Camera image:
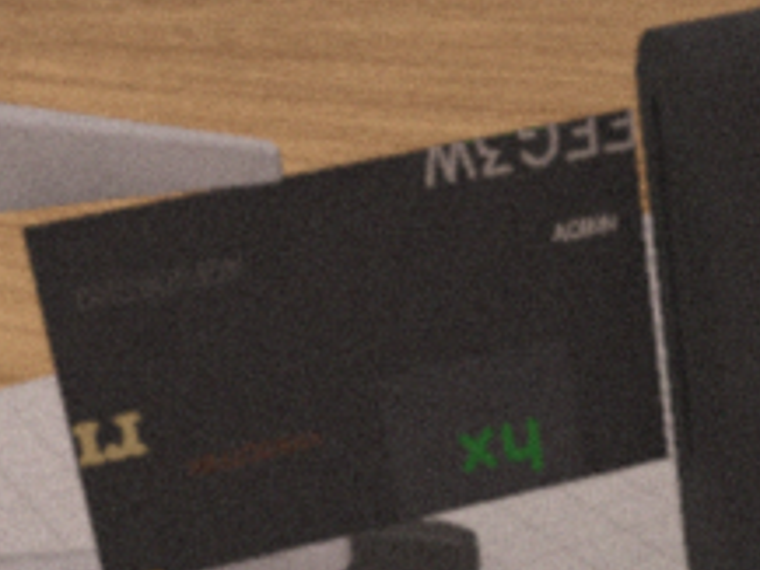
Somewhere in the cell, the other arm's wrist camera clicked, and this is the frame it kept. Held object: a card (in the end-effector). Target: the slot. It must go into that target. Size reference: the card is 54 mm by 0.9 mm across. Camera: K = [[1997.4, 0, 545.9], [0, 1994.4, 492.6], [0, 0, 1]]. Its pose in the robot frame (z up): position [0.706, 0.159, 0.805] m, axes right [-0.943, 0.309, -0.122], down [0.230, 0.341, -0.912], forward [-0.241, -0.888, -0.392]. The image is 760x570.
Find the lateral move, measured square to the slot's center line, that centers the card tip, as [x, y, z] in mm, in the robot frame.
[0.0, -0.1, 0.1]
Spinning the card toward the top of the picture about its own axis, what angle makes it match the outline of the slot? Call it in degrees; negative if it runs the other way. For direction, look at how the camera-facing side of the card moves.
0.0
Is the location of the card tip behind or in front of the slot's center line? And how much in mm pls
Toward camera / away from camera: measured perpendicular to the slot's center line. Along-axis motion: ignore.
0.1 mm in front
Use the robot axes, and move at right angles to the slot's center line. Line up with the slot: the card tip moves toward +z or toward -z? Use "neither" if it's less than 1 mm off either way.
neither
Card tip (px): (651,289)
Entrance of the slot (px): (673,283)
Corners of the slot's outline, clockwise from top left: (650,92), (658,96), (695,461), (687,455)
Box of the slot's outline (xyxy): [650, 92, 695, 461]
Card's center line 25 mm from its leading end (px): (489,324)
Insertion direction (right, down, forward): [0.94, -0.23, 0.24]
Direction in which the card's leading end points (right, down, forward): [0.94, -0.23, 0.24]
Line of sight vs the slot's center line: 71.2°
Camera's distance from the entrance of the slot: 29.6 cm
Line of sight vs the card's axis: 71.9°
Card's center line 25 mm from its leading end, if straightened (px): (489,324)
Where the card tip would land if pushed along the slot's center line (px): (673,284)
